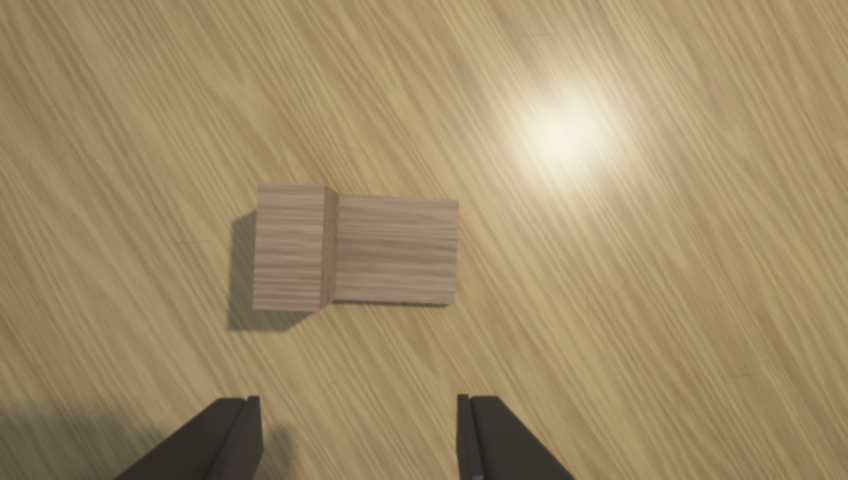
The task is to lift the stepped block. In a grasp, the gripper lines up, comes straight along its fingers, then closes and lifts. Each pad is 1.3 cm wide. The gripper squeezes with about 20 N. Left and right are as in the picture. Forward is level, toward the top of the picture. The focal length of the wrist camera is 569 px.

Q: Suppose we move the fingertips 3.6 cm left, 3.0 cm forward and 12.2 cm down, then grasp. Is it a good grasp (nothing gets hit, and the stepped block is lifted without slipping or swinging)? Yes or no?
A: Yes

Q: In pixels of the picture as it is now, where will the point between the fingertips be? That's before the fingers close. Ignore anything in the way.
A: (298, 256)
